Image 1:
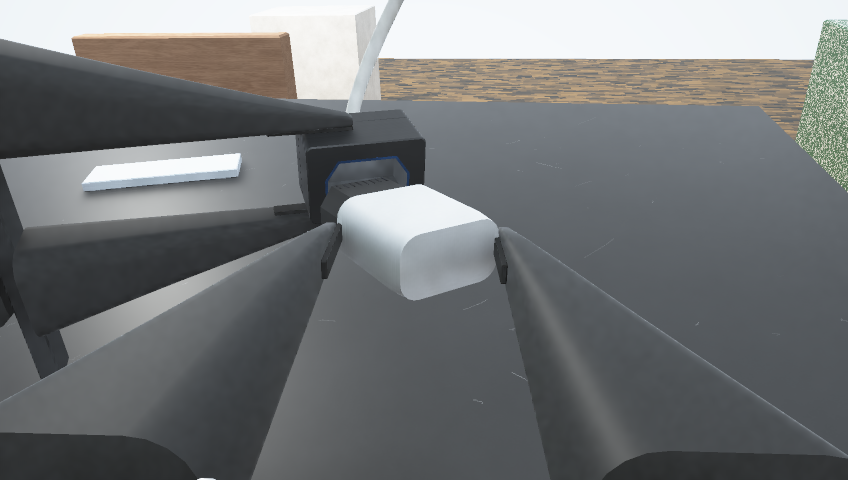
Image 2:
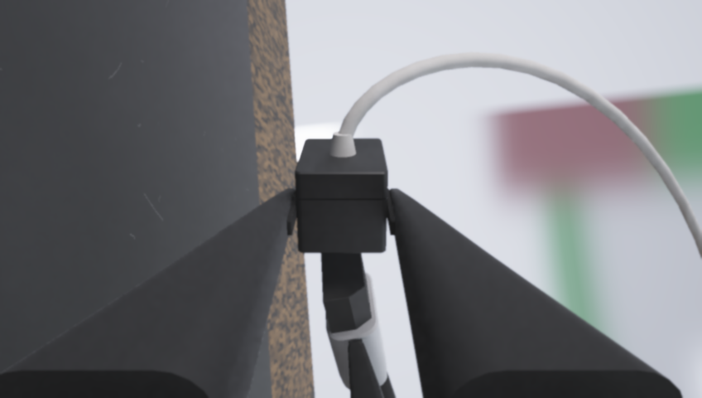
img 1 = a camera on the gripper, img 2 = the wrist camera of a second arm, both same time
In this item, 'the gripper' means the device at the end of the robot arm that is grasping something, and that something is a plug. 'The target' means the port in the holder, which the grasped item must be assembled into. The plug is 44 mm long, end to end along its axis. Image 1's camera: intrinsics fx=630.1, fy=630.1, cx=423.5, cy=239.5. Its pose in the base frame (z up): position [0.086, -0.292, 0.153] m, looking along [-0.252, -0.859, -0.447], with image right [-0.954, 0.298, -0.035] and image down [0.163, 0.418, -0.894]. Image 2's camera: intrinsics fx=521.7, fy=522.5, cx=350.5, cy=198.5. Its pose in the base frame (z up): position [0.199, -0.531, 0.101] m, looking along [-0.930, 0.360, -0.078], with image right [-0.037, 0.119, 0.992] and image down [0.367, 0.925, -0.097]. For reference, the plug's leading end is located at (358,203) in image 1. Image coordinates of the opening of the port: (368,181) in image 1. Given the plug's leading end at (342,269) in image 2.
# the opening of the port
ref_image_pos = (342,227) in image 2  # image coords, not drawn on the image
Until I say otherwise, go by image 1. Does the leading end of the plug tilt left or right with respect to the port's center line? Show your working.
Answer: Leading end at (358,203)
30 mm back along its center line: (416,238)
If it were straight, that would be at (385,262)
The difference has a component of 38.5 px right
At about 4.12 px/mm, that's 38.5 / 4.12 = 9.3 mm
Its tail end leans asin(9.3 / 30) = 18° that way, so its leading end points left
Final answer: Left
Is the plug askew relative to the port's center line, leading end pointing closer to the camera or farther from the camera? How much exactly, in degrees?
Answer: 3° farther
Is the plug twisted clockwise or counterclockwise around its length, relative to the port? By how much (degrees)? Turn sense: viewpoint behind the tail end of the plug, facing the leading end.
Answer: 3° clockwise
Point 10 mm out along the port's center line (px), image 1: (376,197)
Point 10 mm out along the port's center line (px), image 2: (343,256)
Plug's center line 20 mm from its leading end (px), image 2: (352,311)
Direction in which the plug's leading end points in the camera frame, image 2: [-0.16, -0.78, -0.60]
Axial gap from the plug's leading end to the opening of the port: 11.9 mm
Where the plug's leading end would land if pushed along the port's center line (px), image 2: (341,234)
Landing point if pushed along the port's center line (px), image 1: (350,184)
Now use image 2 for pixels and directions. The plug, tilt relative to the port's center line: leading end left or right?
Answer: Left
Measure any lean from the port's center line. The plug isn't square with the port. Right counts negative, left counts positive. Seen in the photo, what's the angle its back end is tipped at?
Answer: -9°
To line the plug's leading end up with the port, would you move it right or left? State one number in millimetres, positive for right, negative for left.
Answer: +0.4
